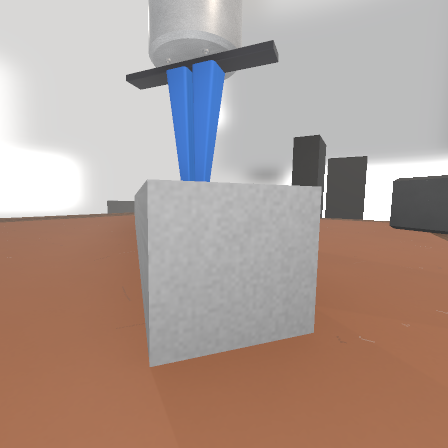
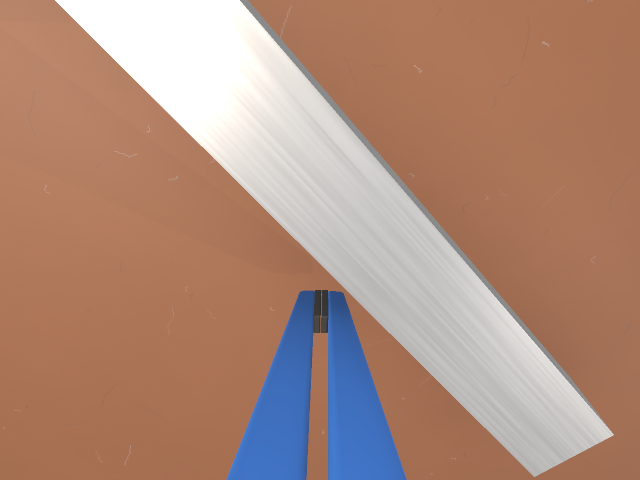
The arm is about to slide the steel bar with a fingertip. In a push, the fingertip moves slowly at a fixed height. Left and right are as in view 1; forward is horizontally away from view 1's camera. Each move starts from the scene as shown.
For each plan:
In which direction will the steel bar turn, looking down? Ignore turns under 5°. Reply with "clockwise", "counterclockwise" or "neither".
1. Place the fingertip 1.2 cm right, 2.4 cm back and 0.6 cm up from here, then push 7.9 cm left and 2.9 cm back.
counterclockwise
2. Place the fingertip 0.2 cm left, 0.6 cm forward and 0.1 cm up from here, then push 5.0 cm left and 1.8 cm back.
counterclockwise
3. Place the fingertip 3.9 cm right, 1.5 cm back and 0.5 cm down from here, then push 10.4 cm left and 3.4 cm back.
counterclockwise
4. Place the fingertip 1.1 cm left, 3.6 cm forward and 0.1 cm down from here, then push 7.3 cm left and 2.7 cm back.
counterclockwise
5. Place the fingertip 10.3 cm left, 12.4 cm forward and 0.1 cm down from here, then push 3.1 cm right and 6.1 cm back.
neither
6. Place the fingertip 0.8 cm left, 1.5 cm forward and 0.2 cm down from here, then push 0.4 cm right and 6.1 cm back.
neither
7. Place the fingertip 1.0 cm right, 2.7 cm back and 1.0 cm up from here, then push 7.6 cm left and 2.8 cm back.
counterclockwise
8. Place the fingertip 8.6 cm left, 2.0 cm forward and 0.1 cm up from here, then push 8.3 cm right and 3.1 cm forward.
clockwise
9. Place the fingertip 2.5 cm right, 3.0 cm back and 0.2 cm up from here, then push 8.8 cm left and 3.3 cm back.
clockwise
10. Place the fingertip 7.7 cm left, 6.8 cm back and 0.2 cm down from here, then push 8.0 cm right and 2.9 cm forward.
counterclockwise
